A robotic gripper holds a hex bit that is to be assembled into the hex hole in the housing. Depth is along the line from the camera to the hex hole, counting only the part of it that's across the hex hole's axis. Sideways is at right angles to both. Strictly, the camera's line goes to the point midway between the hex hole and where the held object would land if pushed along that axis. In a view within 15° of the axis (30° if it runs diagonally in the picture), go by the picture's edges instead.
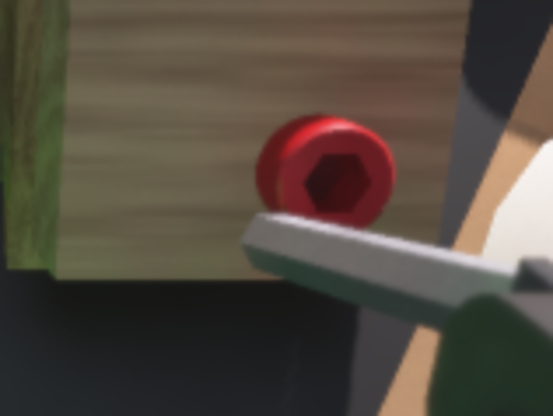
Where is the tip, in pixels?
x=268, y=241
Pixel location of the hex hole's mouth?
x=337, y=183
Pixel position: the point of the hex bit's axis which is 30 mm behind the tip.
x=408, y=280
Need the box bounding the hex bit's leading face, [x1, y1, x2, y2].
[239, 215, 297, 267]
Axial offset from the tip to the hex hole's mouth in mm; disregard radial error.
3.2 mm
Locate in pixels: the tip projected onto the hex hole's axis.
x=350, y=189
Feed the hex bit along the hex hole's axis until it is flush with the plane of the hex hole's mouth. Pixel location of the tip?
x=257, y=233
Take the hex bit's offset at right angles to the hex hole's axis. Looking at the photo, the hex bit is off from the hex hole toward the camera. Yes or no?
Yes
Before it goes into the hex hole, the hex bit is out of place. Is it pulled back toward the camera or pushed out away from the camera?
Pulled back
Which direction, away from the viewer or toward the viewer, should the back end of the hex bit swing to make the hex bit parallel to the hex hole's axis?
Away
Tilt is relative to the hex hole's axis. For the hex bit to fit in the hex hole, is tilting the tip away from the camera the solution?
No
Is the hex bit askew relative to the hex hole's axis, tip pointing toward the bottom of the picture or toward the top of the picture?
Down
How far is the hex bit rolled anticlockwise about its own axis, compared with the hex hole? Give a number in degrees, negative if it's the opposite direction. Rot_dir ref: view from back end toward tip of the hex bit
0
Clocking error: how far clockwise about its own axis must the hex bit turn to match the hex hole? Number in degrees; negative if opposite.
0
